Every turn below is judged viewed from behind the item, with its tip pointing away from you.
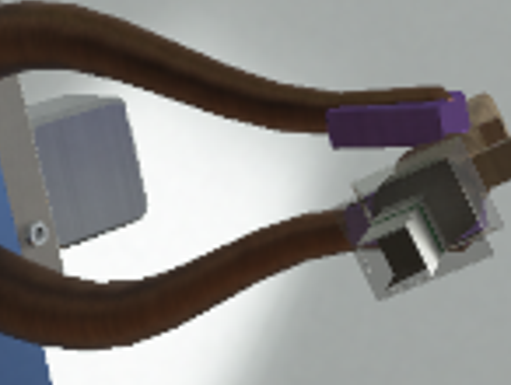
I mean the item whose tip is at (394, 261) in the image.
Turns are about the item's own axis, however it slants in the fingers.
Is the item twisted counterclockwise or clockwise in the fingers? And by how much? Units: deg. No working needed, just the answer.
Clockwise, 16°
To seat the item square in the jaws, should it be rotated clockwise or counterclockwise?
Counterclockwise
